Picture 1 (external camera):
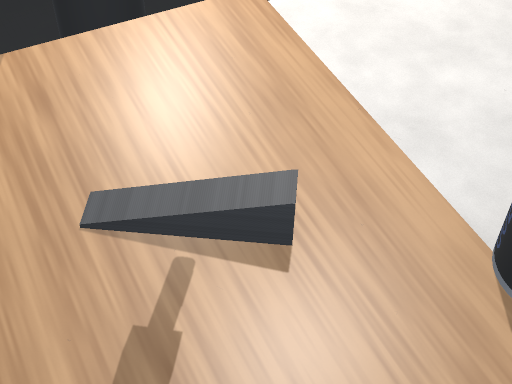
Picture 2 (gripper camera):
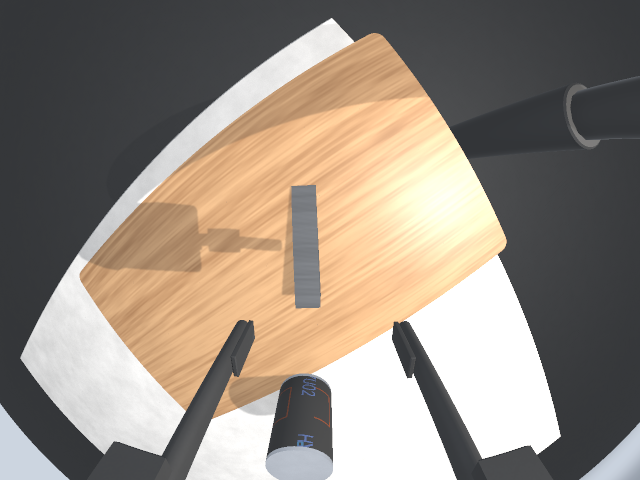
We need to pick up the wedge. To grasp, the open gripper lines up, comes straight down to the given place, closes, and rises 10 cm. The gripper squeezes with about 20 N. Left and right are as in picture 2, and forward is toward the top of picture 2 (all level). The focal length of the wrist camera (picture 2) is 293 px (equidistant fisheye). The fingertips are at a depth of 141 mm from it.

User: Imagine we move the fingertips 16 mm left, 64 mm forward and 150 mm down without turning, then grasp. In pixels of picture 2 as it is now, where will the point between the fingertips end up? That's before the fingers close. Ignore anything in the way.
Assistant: (307, 190)

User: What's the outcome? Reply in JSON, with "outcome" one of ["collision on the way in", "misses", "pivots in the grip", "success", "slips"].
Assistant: {"outcome": "misses"}

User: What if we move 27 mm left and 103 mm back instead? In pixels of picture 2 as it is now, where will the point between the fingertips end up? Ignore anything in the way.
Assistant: (282, 453)

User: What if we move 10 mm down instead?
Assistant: (323, 322)
